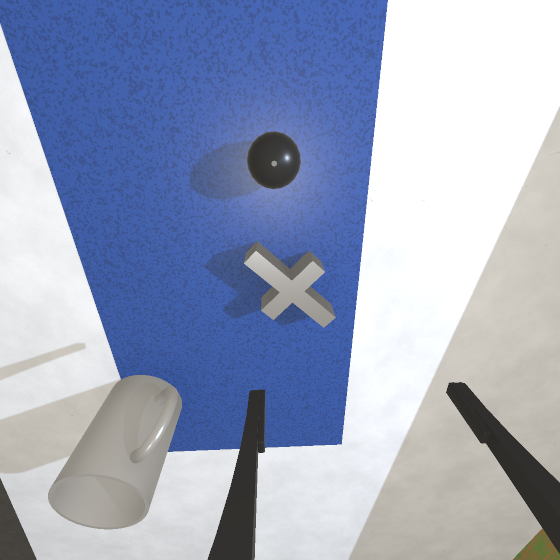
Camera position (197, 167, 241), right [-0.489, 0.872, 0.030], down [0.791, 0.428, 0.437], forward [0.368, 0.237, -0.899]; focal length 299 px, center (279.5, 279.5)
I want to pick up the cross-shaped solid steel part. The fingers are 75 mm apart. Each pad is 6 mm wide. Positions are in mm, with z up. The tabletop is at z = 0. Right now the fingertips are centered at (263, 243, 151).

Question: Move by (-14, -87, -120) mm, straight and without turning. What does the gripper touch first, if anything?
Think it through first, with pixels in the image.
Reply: Path of the gripper's tip: (356, 390) to (219, 198)
Height above the table: 151 mm to 31 mm
Nothing is in the way.
Answer: Nothing
